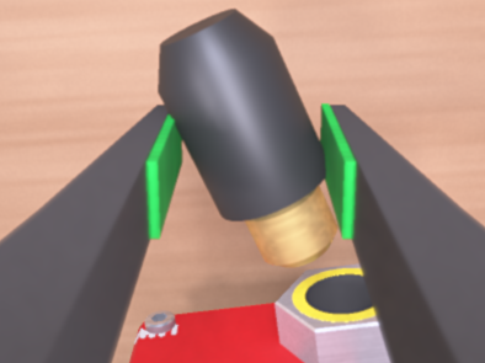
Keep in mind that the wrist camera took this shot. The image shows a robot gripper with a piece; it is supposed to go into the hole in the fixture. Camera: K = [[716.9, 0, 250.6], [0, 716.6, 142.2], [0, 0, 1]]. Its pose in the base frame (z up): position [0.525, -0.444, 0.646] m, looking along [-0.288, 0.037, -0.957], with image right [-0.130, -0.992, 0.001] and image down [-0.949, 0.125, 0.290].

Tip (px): (304, 250)
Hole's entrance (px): (344, 293)
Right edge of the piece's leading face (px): (330, 240)
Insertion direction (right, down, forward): [0.13, 0.95, 0.29]
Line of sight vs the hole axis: 61°
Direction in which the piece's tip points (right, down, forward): [0.41, 0.86, 0.29]
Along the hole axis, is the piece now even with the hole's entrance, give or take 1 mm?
No
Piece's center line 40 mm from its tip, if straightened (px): (279, 39)
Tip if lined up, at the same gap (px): (339, 239)
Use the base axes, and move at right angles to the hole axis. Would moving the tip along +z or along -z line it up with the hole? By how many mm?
-z, 3.2 mm
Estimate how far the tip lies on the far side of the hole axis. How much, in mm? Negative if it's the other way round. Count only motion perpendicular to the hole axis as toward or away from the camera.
-3.6
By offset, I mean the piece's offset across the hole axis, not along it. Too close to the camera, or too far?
Too close.
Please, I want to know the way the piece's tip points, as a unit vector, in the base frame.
[-0.96, -0.29, -0.02]
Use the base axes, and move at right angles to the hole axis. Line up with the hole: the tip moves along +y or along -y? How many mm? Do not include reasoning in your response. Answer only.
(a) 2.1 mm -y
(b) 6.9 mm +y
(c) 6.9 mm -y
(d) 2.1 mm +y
c
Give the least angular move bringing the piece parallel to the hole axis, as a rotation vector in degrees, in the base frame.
[0, 1, -17]
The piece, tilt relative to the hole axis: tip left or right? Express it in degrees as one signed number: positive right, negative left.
17
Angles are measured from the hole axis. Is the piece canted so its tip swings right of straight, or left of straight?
Right
